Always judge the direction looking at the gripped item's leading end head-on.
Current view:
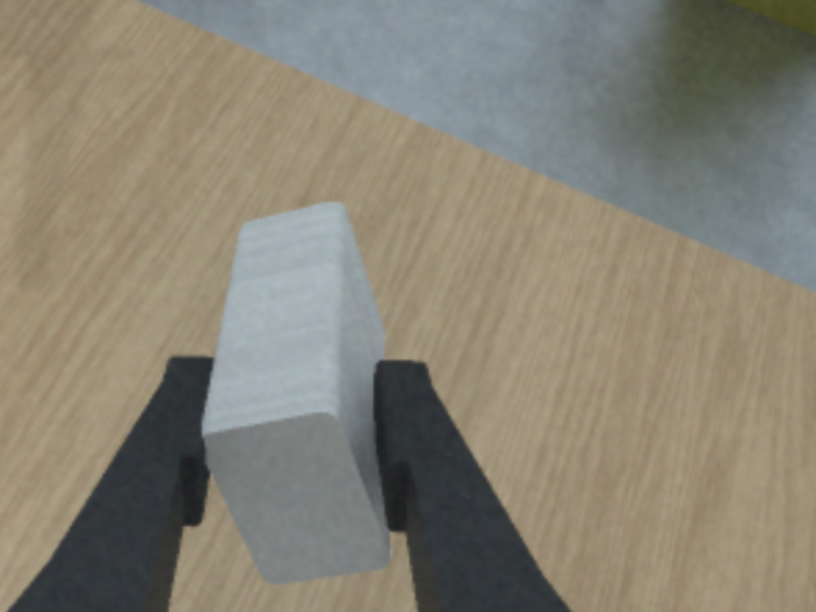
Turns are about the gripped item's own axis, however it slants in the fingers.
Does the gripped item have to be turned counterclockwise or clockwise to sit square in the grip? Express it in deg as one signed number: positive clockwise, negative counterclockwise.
-18
